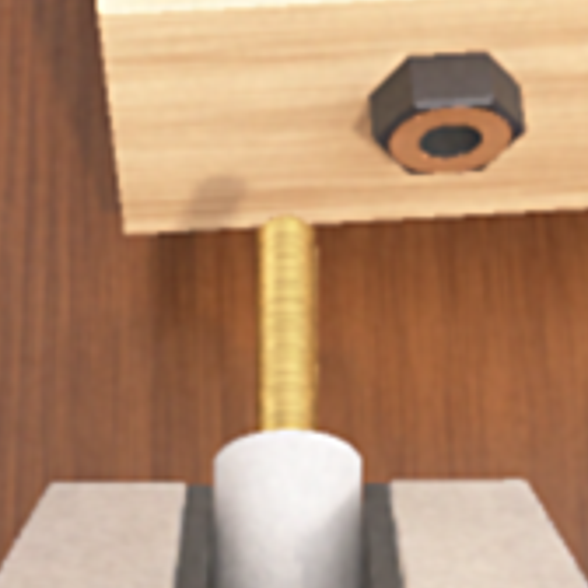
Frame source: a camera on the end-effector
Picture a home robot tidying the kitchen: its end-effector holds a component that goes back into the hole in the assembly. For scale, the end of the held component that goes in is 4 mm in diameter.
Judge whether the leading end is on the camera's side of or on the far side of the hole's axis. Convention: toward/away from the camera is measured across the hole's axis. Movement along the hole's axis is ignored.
camera's side

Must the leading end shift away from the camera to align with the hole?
yes

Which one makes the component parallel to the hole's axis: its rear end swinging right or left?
right

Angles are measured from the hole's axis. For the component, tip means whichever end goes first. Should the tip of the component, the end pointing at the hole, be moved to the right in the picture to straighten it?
No

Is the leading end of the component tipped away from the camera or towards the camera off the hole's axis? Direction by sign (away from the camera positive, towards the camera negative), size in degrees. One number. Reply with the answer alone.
+3
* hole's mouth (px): (450, 140)
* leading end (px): (285, 226)
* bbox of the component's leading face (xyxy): [265, 215, 306, 237]
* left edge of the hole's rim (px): (417, 144)
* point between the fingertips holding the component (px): (288, 581)
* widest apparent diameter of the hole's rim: 66 px
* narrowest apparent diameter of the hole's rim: 35 px
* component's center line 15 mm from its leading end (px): (287, 423)
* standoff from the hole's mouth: 9.7 mm
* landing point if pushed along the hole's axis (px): (276, 106)
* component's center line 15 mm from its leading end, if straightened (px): (300, 427)
